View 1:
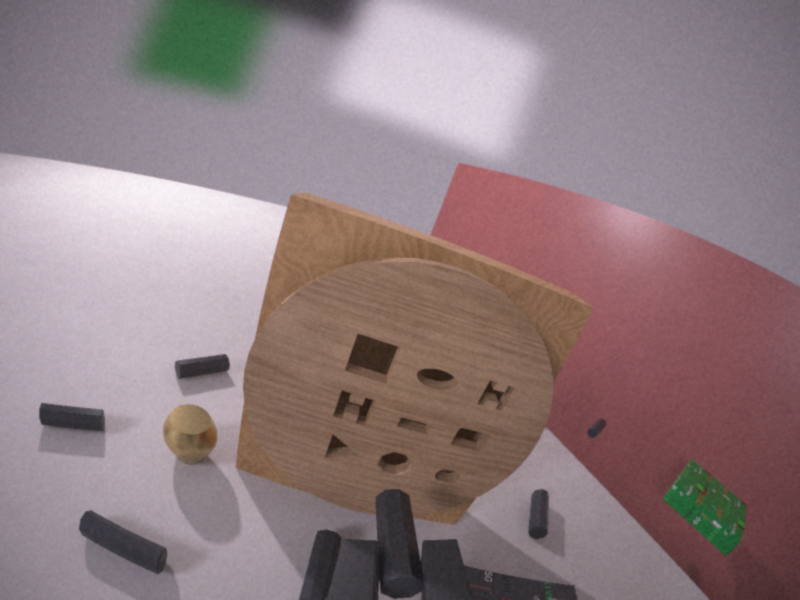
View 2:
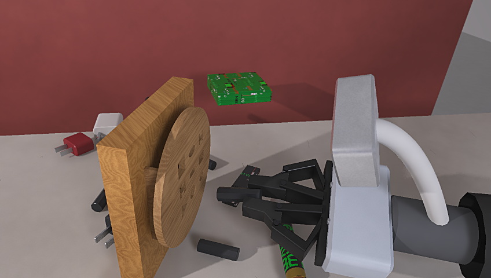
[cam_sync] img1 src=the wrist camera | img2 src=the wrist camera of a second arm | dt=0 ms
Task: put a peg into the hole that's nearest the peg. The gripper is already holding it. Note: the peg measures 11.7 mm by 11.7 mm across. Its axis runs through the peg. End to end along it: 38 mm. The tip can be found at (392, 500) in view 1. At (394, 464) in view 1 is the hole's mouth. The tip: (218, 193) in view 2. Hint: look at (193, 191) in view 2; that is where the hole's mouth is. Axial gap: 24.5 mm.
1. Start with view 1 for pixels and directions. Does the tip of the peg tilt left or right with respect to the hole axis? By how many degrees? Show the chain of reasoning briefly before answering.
Tip at (392, 500)
30 mm back along its center line: (399, 566)
If it were straight, that would be at (391, 574)
The difference has a component of 7.9 px right
At about 3.51 px/mm, that's 7.9 / 3.51 = 2.3 mm
Its tail end leans asin(2.3 / 30) = 4° that way, so its tip points left
Final answer: left, 4°
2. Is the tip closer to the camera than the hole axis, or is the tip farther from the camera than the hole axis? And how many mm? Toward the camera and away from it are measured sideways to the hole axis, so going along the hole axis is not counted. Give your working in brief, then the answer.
View 1: tip at (392, 500), hole at (394, 464)
View 2: tip at (218, 193), hole at (193, 191)
Let g be the gap along the axis, d the offset away from view 1's camera, and s the offset to the right in view 1
s ≈ -0.7 mm
In view 1 it looks 13.2 mm out along the axis: 0.71 g + 0.7 d = 13.2
In view 2 it looks 22.1 mm out along the axis: 0.96 g + 0.23 d + 0.13 s = 22.1
Solving: g = 24.6 mm, d = -6.1 mm
Final answer: closer, 6.1 mm
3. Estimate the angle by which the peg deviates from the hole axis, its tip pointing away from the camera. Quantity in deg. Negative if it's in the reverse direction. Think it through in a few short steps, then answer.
If it were straight, the peg would be seen about 51° from end-on
It's seen about 43° from end-on
Its tail end leans 51 - 43 = 8° closer to the camera, so its tip points farther from the camera
Final answer: 8
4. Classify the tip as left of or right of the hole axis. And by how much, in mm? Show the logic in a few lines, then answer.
Tip at (392, 500), hole at (394, 464)
Gap along the axis ≈ 24.5 mm
Pushed straight in, it lands at (392, 454)
Its miss has a component of 1.7 px left
Scale that way ≈ 2.48 px/mm
Offset = 1.7 / 2.48 = 0.7 mm
Final answer: left, 0.7 mm
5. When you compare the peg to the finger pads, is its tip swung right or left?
left
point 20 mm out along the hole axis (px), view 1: (394, 501)
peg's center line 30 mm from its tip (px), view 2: (251, 195)
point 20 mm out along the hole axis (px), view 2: (214, 195)
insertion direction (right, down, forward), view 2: [-0.98, -0.15, 0.15]
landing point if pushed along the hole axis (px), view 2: (192, 189)
